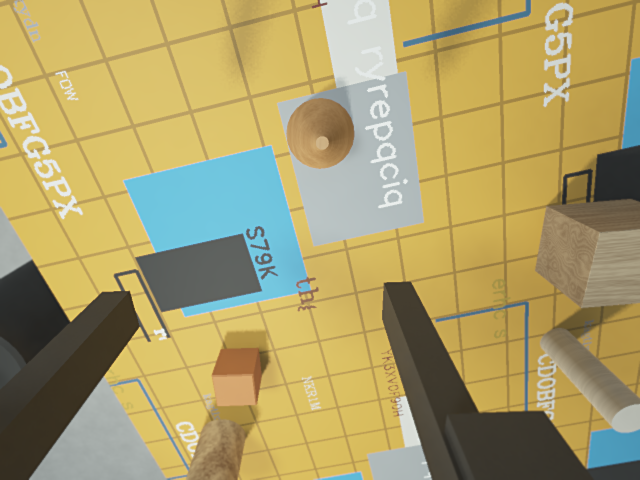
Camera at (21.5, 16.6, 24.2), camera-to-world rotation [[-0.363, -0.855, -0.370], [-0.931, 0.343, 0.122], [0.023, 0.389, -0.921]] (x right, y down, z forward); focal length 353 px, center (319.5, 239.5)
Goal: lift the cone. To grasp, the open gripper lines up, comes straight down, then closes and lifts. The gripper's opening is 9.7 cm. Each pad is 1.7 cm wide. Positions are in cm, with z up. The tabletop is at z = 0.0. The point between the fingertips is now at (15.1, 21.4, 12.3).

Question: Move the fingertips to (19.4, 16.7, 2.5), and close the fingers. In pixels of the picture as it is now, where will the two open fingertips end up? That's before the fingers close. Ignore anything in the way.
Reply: (240, 129) and (404, 124)

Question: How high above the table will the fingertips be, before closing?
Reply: 2.5 cm

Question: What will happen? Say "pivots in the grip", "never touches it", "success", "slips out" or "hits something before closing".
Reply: success

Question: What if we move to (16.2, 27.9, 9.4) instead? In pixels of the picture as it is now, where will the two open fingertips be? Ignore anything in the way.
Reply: (32, 299) and (235, 292)

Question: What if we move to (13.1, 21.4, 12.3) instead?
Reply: (162, 344) and (396, 336)

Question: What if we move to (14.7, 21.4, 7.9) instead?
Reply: (179, 264) and (368, 258)

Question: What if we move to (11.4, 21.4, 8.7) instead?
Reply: (206, 323) and (390, 317)
